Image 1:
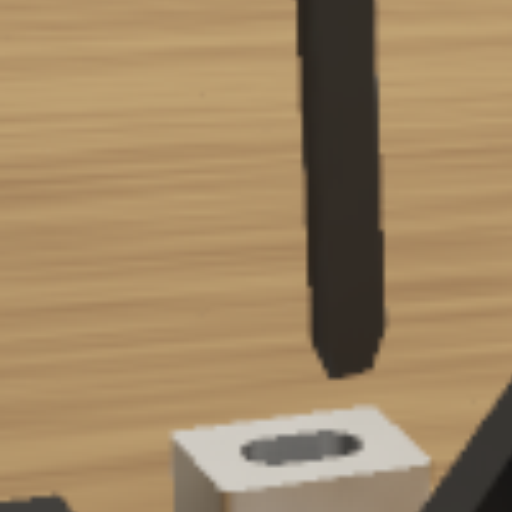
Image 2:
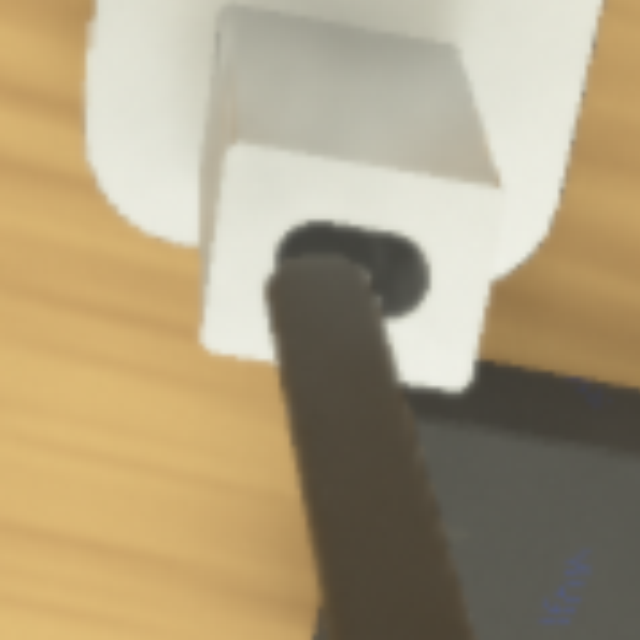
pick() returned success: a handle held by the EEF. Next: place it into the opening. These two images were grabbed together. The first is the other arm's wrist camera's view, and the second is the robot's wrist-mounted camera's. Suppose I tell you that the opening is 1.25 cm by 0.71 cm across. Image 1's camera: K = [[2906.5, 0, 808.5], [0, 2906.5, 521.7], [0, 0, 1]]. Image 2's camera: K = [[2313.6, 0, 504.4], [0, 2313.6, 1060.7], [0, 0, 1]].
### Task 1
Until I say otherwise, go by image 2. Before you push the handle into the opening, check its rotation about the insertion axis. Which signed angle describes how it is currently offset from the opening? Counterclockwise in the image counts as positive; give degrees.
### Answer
+13°
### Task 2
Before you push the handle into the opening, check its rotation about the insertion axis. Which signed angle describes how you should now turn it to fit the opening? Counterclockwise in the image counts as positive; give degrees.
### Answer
-13°
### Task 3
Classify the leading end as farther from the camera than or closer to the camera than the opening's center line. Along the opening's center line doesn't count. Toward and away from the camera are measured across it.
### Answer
closer
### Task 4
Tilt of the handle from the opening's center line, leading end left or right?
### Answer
left
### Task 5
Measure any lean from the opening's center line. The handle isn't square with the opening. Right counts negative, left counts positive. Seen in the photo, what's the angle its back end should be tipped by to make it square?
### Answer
3°
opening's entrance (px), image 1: [301, 447]
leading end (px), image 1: [350, 372]
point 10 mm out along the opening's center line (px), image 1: [301, 353]
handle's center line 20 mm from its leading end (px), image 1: [342, 178]
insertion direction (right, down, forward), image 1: [-0.07, 0.91, 0.40]
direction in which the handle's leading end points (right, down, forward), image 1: [-0.03, 0.91, 0.42]
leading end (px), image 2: [313, 267]
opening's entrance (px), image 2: [352, 271]
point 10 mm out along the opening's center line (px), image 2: [359, 320]
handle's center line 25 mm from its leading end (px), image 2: [347, 409]
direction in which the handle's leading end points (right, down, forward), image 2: [-0.15, -0.64, 0.76]
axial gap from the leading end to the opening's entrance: 8.6 mm
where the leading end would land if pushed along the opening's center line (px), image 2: [308, 226]
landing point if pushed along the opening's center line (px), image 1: [349, 453]
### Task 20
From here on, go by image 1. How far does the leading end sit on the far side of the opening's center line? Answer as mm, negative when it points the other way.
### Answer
-1.3
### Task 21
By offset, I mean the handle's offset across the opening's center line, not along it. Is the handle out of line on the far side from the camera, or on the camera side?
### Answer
On the camera side, 1.3 mm.
